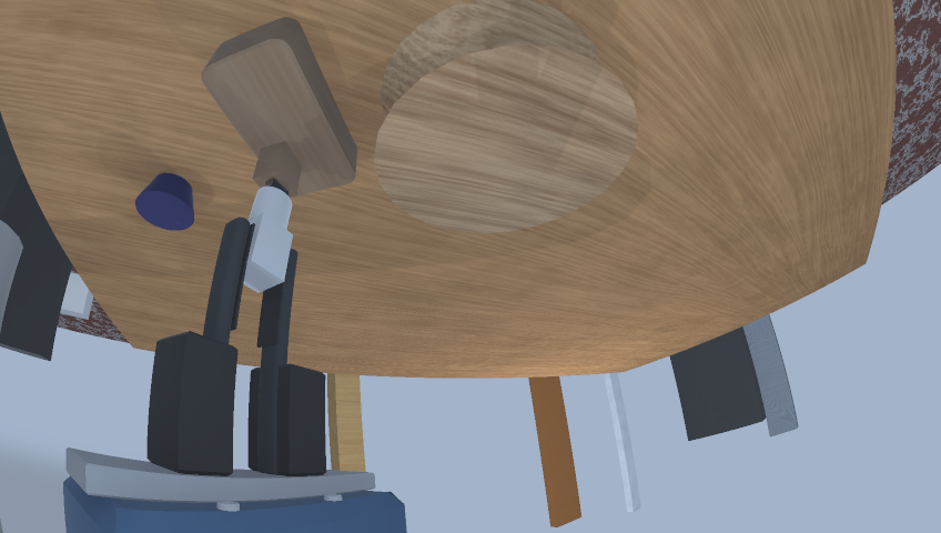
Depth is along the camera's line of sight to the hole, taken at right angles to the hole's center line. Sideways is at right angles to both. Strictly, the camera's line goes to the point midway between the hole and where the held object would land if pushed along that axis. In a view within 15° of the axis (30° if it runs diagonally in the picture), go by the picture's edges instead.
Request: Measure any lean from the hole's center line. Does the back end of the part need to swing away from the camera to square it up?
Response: Yes
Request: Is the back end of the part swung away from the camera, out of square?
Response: No
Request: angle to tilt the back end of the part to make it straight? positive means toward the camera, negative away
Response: -5°
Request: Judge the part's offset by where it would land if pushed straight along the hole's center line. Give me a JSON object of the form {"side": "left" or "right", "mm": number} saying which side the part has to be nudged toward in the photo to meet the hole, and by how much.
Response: {"side": "left", "mm": 1}
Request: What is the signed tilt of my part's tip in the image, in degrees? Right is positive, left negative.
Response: 4°
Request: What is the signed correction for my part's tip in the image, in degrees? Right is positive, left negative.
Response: -4°
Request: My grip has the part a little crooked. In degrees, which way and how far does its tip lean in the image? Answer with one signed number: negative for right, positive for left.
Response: -4°
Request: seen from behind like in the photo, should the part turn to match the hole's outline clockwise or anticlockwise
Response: clockwise
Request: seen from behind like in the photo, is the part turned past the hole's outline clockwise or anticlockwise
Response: anticlockwise
